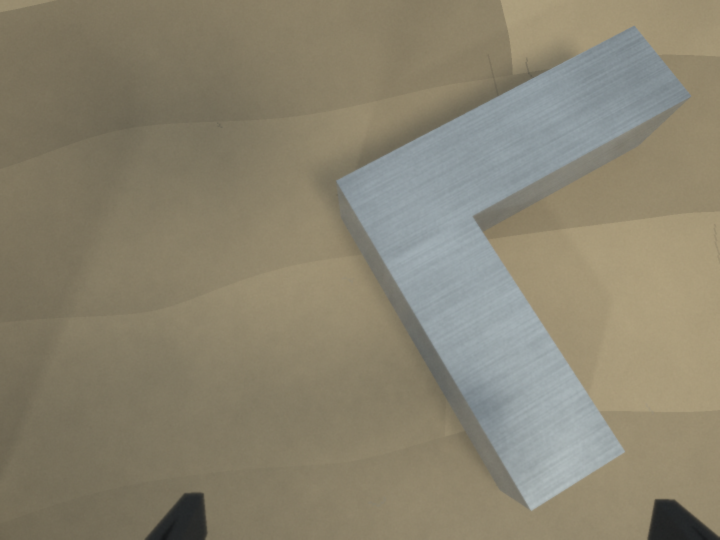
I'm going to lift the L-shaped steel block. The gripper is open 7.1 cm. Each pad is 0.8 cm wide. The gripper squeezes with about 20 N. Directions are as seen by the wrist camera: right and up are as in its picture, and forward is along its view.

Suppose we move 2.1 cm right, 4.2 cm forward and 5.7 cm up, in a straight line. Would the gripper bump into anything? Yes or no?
No

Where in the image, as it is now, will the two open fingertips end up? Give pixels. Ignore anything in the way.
(345, 194) and (641, 196)

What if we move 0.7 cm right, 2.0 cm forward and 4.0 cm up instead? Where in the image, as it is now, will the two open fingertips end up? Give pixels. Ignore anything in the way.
(270, 267) and (630, 270)

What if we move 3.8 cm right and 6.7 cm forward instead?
(404, 406) and (653, 408)
